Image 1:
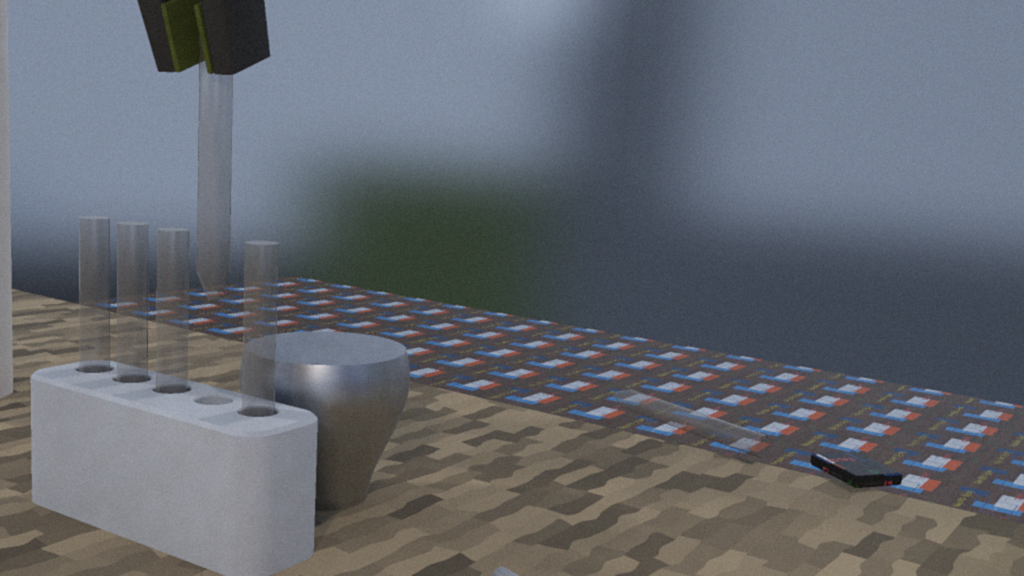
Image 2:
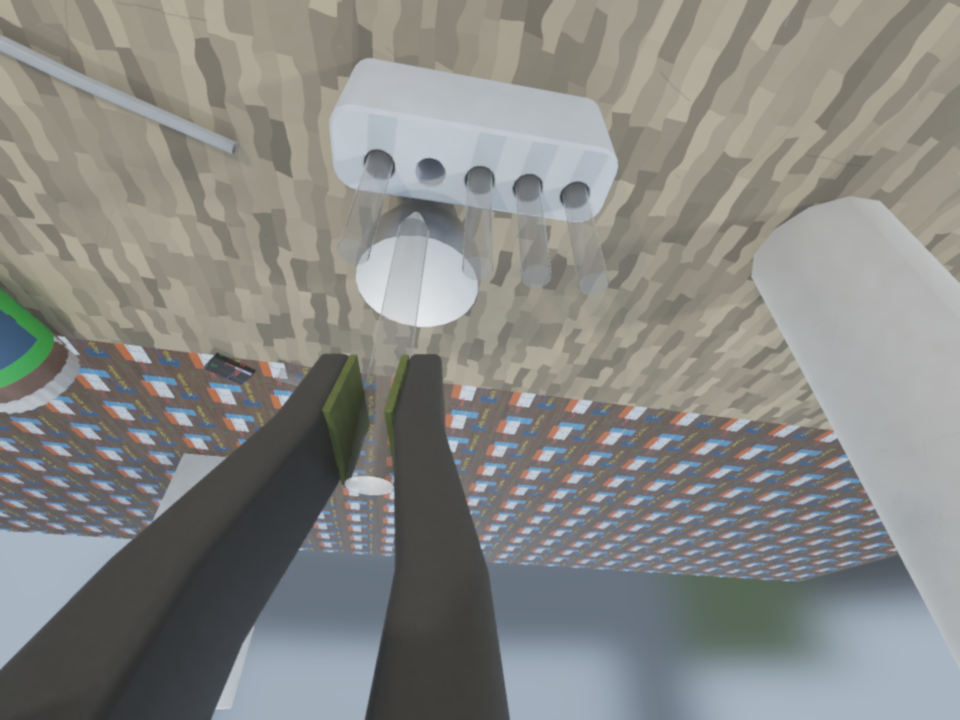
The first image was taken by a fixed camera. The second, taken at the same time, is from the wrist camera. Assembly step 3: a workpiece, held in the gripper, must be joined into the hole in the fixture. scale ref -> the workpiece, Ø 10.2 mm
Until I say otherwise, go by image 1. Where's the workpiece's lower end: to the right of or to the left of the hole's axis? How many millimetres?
left, 0.8 mm

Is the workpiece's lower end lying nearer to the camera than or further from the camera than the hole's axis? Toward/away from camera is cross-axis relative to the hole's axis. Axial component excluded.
nearer
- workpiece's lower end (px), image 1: (212, 300)
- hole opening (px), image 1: (213, 399)
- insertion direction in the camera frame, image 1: [-0.06, 0.99, 0.16]
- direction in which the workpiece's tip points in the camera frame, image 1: [-0.06, 0.99, 0.16]
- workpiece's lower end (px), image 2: (416, 215)
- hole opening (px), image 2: (430, 173)
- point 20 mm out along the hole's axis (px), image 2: (425, 201)
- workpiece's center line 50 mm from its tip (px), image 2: (398, 321)
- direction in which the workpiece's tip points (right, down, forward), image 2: [0.01, -0.79, 0.61]
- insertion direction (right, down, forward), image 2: [0.01, -0.79, 0.61]
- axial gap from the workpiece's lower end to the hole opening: 33.4 mm
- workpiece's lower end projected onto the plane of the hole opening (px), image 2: (425, 164)
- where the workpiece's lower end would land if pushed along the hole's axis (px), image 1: (211, 402)

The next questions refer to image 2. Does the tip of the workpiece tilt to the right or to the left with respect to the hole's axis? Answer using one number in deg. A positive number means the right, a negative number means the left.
0
